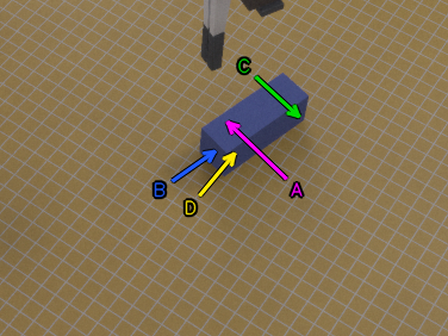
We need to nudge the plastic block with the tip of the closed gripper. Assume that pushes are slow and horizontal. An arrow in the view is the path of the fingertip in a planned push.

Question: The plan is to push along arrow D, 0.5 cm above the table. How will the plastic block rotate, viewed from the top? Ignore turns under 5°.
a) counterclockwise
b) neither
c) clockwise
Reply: b
